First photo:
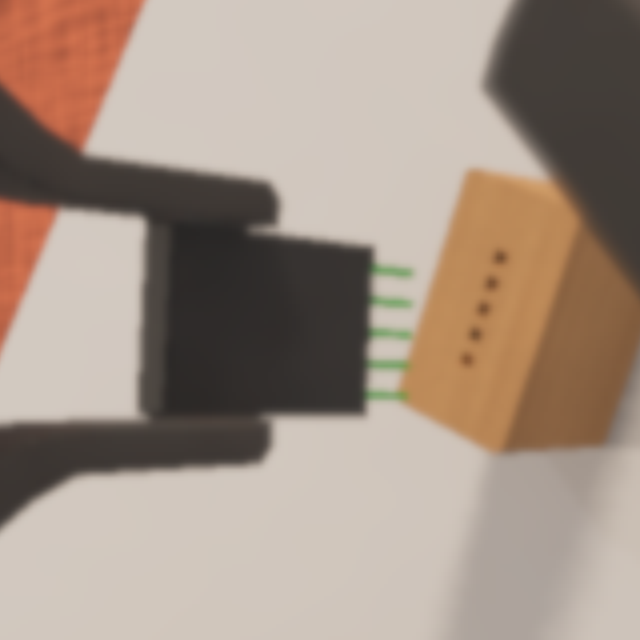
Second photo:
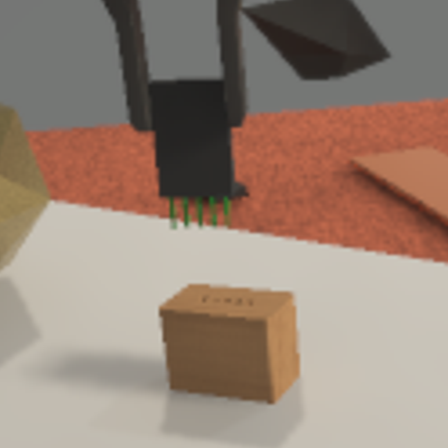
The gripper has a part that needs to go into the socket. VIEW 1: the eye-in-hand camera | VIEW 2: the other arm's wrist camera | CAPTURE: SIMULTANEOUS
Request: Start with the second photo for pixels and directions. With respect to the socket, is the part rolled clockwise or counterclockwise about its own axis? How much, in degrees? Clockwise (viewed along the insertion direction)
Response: Counterclockwise, 19°

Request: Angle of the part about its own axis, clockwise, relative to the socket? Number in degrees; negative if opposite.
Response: -19

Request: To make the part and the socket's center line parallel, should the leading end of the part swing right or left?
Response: Right

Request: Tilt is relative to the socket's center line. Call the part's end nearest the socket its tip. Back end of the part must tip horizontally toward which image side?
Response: Left

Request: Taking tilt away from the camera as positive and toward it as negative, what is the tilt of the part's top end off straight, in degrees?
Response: +2°

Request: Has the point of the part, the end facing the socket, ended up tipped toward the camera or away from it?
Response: Toward the camera

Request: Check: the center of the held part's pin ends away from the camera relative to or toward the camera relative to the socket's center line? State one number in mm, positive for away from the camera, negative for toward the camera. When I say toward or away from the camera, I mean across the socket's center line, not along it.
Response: -4

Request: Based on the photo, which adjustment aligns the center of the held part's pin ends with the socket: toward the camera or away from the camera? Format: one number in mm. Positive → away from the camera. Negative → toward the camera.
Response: 4

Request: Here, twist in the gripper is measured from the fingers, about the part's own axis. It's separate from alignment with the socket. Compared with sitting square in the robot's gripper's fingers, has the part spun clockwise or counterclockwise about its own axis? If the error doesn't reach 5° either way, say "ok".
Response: ok

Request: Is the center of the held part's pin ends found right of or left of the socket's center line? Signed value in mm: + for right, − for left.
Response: -3

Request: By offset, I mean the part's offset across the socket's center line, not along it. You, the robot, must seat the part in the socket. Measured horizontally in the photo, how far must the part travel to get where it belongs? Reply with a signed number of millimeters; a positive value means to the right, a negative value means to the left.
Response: +3 mm
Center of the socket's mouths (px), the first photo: (483, 310)
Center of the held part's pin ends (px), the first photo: (408, 335)
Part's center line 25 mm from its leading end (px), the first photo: (170, 319)
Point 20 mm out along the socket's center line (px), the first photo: (338, 301)
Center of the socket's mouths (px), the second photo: (226, 300)
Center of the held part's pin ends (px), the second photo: (201, 227)
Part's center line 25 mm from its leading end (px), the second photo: (188, 88)
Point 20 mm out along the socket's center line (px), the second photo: (216, 202)
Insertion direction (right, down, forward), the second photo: [0.06, 0.91, 0.41]
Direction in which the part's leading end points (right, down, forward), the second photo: [0.04, 0.93, 0.37]
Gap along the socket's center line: 17 mm
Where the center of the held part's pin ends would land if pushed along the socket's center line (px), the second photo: (210, 311)
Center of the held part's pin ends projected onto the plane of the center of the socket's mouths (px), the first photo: (525, 339)
